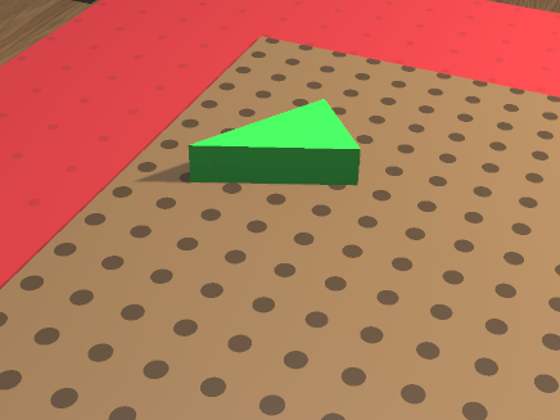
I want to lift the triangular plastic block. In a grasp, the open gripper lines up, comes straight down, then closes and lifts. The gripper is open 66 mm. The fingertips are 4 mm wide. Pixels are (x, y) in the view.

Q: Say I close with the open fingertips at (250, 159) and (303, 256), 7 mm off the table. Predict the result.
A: A finger hits the triangular plastic block on the way in.
